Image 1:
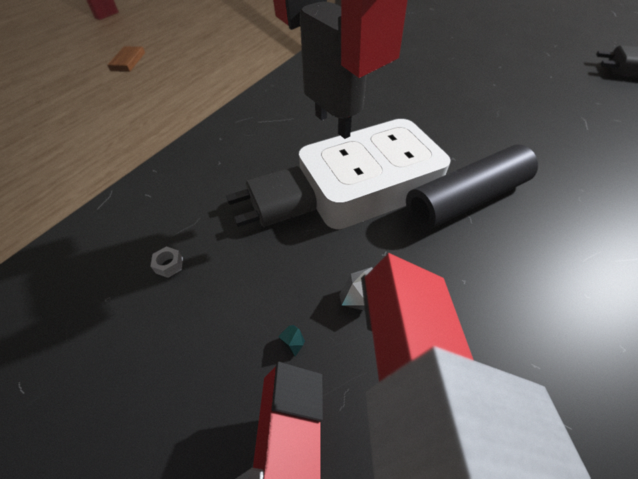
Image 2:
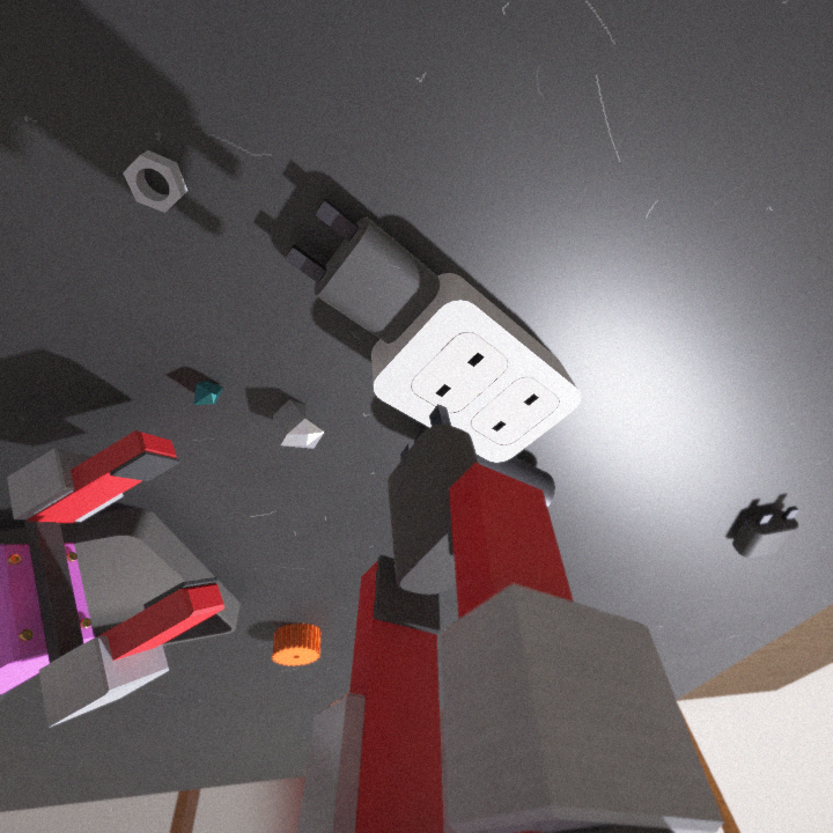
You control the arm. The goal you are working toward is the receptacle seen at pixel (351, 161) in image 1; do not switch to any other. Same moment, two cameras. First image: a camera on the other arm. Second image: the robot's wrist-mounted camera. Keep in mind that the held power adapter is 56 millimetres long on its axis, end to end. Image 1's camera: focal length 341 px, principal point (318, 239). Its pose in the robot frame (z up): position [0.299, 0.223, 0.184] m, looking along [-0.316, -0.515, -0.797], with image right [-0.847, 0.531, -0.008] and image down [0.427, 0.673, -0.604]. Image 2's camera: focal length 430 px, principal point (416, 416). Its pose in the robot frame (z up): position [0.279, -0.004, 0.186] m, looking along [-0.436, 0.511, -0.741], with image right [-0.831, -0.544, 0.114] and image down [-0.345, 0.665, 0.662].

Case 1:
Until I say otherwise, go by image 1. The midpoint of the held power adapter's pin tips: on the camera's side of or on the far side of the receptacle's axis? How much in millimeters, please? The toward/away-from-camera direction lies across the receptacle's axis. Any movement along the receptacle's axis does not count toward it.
Camera's side, 19.0 mm
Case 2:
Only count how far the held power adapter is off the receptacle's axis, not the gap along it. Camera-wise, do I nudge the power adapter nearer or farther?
farther
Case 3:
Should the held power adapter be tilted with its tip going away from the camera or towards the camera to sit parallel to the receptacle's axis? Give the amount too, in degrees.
0 degrees
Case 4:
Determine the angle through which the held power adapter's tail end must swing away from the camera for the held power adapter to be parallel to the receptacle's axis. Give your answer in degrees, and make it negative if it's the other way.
0
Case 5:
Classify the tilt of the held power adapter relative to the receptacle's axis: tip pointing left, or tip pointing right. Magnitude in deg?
0 degrees
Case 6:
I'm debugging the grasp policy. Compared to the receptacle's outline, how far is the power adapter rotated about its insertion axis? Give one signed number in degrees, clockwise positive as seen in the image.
-11°
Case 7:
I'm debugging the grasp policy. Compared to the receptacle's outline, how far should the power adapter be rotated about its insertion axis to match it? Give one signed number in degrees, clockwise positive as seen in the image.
11°
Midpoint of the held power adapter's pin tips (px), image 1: (332, 126)
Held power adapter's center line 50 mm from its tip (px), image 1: (334, 30)
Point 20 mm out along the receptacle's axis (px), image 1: (353, 137)
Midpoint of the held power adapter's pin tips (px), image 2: (422, 430)
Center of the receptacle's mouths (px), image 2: (459, 375)
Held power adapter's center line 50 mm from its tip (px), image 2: (444, 545)
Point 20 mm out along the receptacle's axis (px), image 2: (467, 403)
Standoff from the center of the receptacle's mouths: 40.7 mm
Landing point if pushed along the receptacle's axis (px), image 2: (411, 368)
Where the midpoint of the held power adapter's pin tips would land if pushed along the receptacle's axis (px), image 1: (330, 179)
